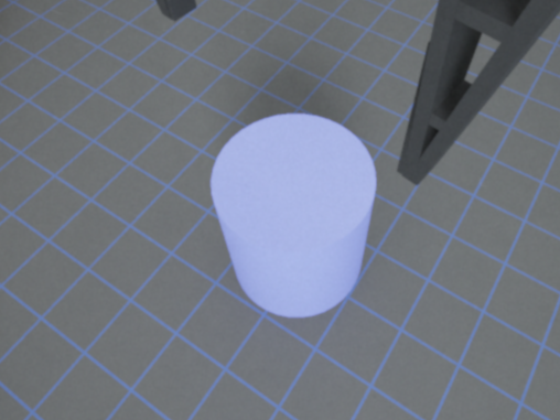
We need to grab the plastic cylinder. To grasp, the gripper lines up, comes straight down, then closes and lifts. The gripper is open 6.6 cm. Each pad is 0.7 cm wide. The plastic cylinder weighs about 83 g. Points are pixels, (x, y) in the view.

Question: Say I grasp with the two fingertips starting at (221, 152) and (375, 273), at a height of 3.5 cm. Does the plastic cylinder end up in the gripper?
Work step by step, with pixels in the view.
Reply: Way in: clear.
The fingers overlap it by 1.8 cm from their tips.
Width at the pads: 4.6 cm
Once gripped, the pads press on it head-on.
Weight: about 83 g
Center of mass: (296, 220), 0.1 cm horizontally from the middle of where it's gripped
The pads can hold that.
Answer: Yes.
